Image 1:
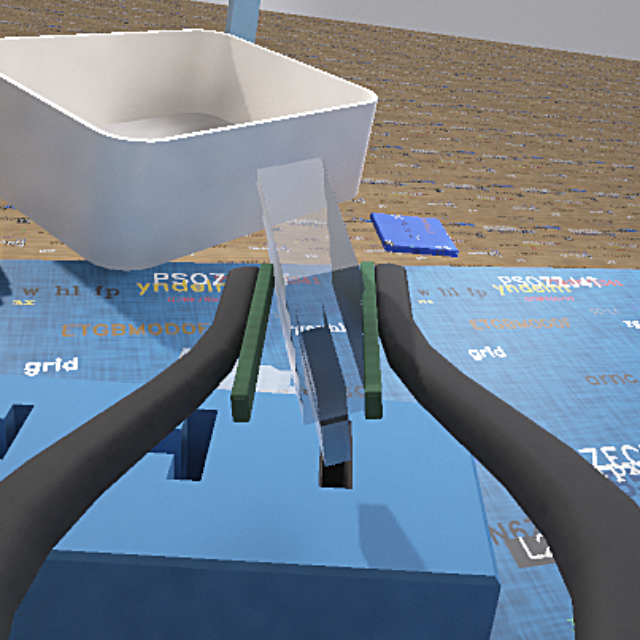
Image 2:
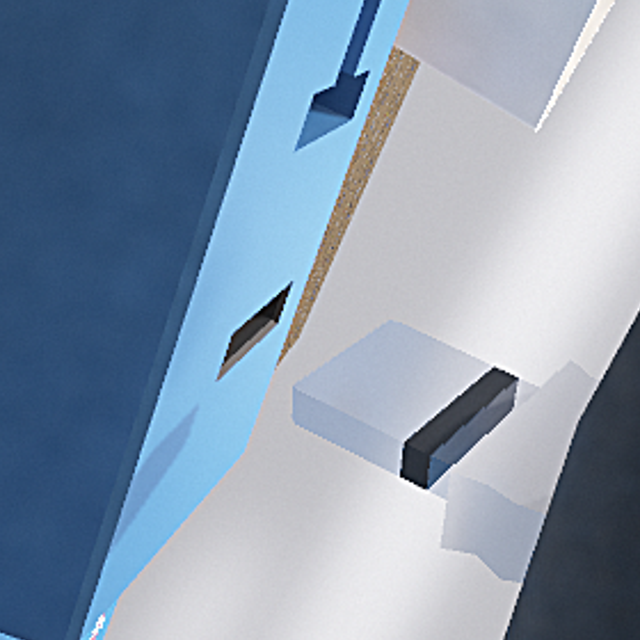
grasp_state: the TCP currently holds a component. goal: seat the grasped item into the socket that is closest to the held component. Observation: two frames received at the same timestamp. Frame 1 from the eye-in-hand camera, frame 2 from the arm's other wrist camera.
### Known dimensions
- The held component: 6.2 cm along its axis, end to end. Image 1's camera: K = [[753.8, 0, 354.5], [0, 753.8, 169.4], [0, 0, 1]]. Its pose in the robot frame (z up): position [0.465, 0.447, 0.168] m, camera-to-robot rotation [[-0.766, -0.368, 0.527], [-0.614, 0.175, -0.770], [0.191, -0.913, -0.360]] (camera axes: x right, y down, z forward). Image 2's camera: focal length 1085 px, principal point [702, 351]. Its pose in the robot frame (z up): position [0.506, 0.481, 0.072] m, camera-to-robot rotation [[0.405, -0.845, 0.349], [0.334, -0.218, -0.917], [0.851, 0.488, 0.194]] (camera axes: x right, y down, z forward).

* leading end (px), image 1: [327, 422]
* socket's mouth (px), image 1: [336, 451]
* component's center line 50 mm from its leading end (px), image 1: [310, 266]
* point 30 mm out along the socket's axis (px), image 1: [347, 339]
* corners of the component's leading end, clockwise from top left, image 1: [307, 388], [329, 383], [350, 460], [325, 466]
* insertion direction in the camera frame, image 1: [-0.09, 0.93, 0.37]
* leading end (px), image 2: [342, 367]
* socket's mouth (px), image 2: [256, 328]
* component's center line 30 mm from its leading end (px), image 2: [544, 464]
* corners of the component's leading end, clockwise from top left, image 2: [292, 385], [388, 320], [385, 351], [291, 418]
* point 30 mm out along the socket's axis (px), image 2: [468, 417]
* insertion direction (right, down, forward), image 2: [-0.90, -0.40, -0.16]
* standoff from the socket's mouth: 13 mm
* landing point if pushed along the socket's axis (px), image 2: [245, 326]
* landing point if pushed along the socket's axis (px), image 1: [323, 469]
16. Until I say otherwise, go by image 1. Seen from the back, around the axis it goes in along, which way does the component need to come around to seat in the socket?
Clockwise
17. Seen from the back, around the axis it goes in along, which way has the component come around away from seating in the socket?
Counterclockwise
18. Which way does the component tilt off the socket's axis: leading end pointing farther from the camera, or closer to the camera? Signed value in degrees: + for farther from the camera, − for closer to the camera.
+20
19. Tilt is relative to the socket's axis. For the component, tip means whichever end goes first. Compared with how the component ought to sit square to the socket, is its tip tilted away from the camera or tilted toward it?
Away from the camera
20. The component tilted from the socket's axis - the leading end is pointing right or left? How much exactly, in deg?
right, 6 deg
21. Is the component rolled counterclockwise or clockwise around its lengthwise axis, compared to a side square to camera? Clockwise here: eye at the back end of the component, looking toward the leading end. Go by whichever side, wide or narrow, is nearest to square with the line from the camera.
counterclockwise
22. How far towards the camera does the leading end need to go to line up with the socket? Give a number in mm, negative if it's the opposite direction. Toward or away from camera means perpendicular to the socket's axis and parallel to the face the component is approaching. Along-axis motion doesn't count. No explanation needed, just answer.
-6
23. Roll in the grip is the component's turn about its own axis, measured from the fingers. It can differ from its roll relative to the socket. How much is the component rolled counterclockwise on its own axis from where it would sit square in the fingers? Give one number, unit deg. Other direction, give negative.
+14
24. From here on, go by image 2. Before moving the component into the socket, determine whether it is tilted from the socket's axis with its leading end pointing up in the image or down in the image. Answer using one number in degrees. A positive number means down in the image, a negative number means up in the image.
-3
